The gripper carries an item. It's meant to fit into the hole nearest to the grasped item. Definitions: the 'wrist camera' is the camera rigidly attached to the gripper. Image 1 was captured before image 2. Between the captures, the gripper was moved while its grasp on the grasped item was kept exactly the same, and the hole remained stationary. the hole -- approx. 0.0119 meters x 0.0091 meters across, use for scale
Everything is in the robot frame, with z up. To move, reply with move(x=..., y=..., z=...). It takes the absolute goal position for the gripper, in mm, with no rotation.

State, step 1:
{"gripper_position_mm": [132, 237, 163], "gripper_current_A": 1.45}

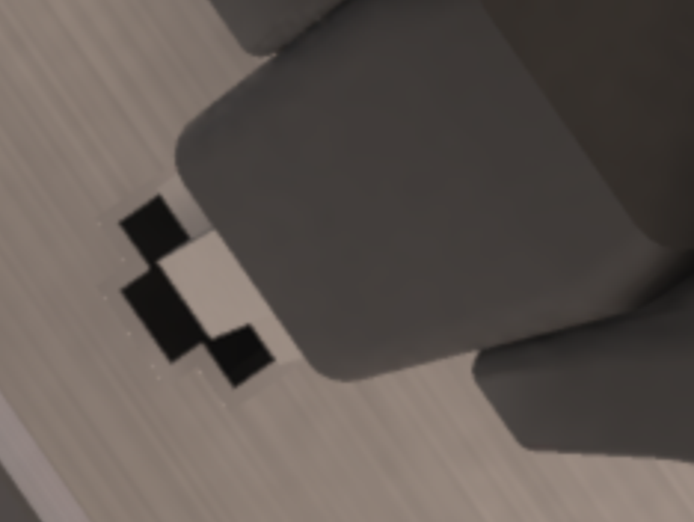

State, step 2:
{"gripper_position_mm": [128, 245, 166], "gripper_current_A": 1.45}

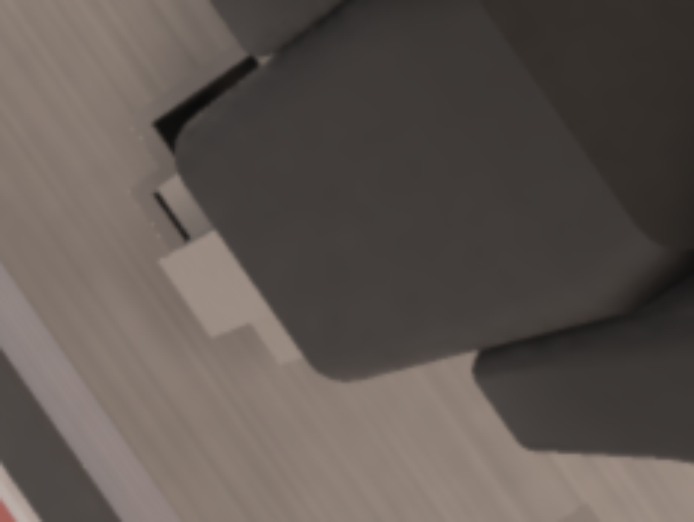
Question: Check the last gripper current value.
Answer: 1.45 A
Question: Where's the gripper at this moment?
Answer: [128, 245, 166]
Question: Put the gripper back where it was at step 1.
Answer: move(x=132, y=237, z=163)
